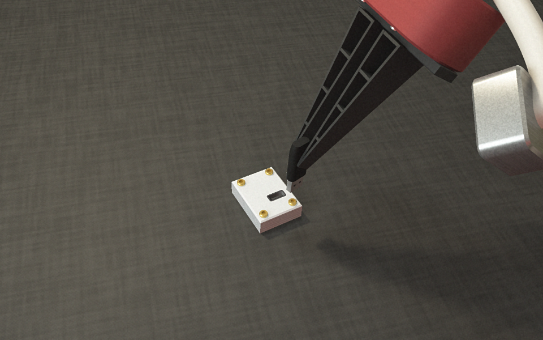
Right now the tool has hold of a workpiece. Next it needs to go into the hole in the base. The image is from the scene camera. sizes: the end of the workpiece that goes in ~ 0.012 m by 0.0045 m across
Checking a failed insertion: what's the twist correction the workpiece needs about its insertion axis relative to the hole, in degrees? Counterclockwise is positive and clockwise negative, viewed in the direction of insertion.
-13°
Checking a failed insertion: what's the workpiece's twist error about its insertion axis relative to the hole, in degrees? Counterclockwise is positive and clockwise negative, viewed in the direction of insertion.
13°
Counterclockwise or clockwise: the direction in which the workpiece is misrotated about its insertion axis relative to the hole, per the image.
counterclockwise
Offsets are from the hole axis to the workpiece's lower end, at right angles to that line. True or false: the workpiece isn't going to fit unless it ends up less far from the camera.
False
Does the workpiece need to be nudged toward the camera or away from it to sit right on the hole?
Away from it
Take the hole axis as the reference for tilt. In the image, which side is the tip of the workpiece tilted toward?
Left
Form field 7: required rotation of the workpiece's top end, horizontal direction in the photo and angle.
Left, 2°
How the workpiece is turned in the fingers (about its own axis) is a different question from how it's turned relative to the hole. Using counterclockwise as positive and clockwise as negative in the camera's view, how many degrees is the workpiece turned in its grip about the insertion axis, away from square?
+20°
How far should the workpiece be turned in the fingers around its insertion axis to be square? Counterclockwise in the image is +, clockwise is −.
-20°
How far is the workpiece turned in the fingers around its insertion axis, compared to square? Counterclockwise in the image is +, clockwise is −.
20°
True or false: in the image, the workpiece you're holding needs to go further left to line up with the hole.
True
